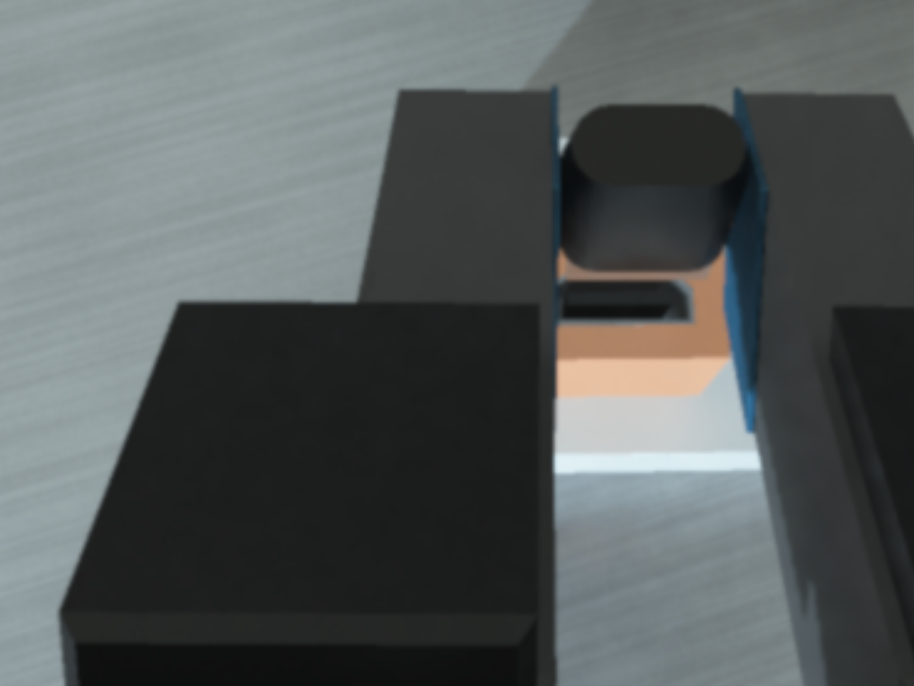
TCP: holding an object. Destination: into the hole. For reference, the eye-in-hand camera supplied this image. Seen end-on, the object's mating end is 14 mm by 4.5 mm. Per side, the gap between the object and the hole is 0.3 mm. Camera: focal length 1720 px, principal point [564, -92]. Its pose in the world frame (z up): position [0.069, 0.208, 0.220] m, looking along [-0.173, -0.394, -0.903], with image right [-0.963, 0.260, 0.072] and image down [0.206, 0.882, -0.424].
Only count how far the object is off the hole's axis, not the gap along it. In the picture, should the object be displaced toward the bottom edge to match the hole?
Yes
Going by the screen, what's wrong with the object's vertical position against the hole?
It's high
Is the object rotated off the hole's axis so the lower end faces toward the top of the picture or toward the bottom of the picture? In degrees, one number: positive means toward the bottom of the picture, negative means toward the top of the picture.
2
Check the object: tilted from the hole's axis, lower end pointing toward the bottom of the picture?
Yes
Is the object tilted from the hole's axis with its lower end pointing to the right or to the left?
Right
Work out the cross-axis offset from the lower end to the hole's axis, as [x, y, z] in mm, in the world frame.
[0.6, 1.0, 0.0]
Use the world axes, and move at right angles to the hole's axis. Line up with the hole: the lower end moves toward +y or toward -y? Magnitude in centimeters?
0.10 cm +y
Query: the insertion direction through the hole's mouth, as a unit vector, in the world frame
[0.00, 0.00, -1.00]
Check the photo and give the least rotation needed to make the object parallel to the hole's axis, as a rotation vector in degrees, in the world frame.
[-3, -2, 0]
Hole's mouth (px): [620, 296]
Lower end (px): [635, 258]
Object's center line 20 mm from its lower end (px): [648, 197]
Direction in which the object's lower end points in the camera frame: [-0.02, 0.46, 0.89]
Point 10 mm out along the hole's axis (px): [630, 274]
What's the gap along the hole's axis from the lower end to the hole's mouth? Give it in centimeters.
Can't tell exactly from nearly end-on: probably 0.10 to 2.10 cm. A side view would settle it.
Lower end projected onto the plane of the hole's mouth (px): [623, 285]
